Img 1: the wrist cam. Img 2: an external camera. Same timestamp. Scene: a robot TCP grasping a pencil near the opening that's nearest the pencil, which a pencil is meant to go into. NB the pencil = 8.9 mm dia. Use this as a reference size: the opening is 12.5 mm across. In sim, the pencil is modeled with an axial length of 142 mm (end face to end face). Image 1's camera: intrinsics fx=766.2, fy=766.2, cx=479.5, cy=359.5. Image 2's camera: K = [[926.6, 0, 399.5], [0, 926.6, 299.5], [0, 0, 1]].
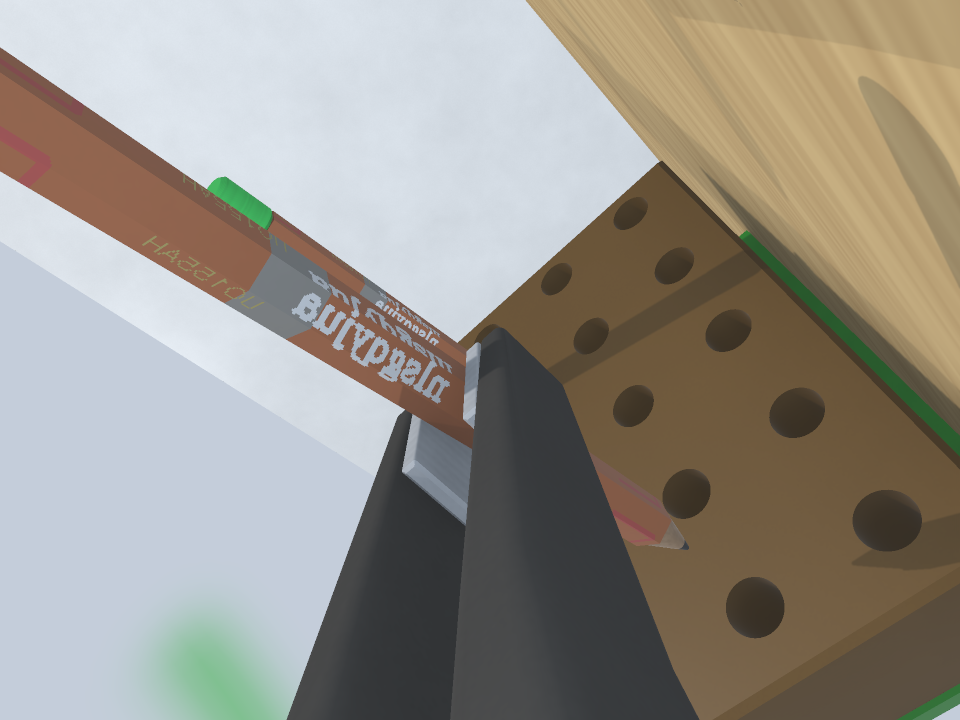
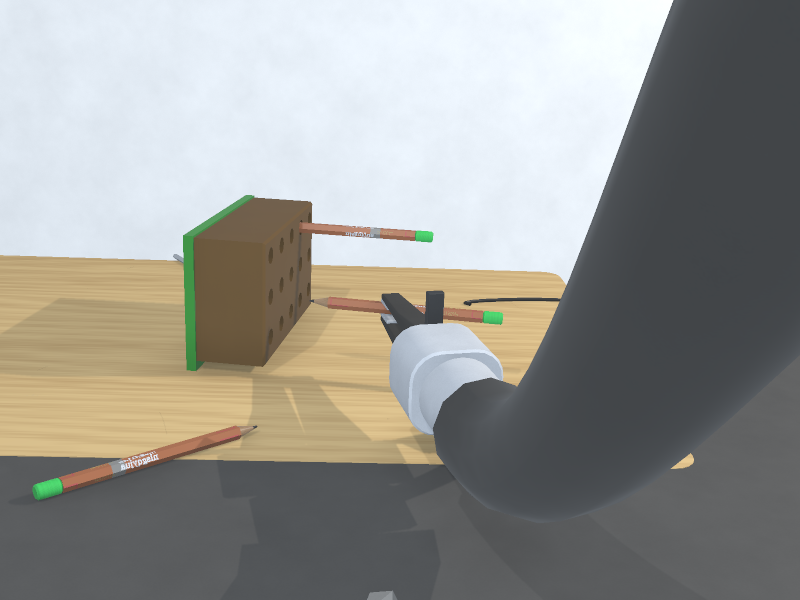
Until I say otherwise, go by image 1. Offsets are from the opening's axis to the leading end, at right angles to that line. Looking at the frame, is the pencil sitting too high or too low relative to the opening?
Too high
